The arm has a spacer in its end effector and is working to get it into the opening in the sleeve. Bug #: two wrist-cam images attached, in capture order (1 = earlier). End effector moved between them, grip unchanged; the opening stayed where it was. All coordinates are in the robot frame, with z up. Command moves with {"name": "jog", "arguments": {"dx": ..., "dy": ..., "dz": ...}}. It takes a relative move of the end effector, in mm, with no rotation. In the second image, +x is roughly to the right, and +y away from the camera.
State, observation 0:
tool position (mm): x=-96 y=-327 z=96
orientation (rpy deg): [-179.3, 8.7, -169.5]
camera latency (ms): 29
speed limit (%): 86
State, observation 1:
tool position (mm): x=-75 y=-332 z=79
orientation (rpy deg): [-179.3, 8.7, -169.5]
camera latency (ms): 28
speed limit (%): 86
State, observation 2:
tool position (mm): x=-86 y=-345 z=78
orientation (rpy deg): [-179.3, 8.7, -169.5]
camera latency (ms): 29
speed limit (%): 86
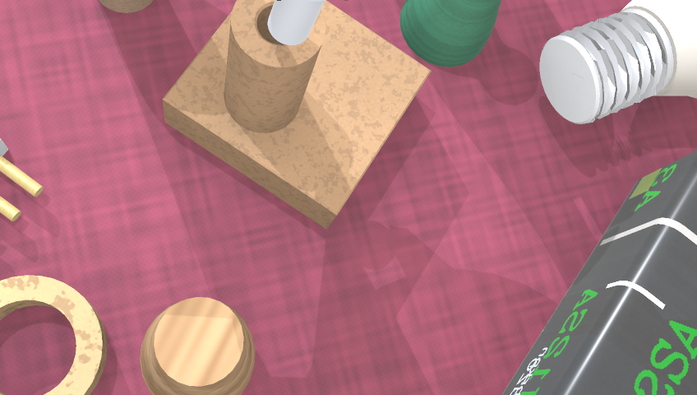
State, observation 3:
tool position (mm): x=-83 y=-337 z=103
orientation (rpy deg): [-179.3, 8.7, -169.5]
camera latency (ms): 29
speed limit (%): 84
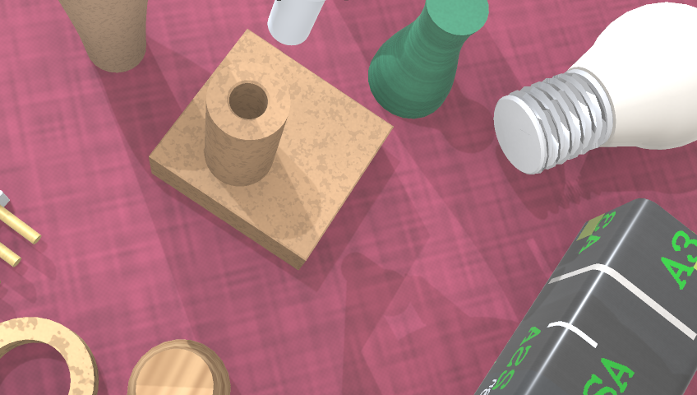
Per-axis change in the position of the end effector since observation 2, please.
x=3 y=8 z=25
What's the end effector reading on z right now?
103 mm
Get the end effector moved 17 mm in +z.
{"name": "jog", "arguments": {"dx": 0, "dy": 0, "dz": 17}}
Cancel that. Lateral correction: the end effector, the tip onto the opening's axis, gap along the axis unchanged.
{"name": "jog", "arguments": {"dx": -5, "dy": -4, "dz": 0}}
